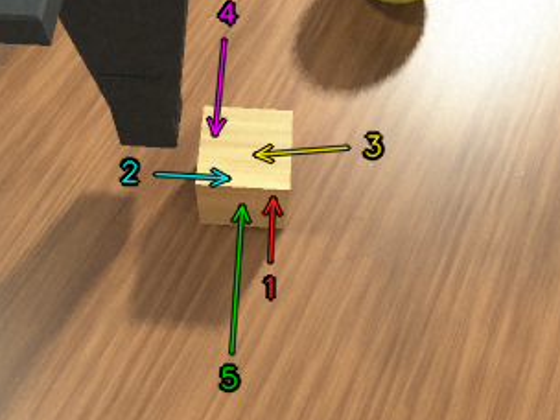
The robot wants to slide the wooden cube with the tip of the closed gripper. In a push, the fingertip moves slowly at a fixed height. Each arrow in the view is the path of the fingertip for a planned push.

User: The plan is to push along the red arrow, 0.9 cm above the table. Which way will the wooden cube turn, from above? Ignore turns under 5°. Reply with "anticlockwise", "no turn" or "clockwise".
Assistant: anticlockwise

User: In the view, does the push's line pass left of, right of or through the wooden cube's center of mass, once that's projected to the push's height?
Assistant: Right of it

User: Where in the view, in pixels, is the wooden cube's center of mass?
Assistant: (245, 168)

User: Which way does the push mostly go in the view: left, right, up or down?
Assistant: up

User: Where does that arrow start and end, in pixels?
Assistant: From (270, 261) to (273, 198)
